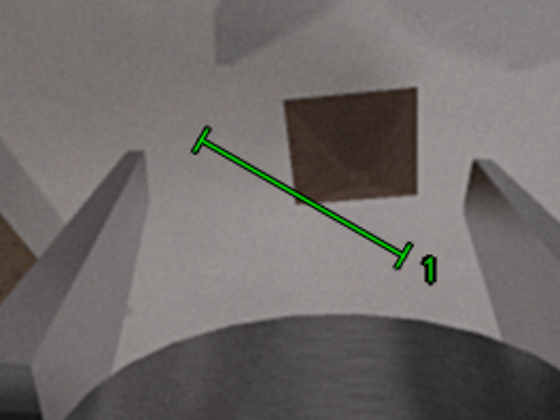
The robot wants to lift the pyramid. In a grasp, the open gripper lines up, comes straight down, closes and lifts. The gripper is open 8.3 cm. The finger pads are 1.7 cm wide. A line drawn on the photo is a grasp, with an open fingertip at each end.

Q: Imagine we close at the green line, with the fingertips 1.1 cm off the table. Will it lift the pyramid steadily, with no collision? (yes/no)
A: no
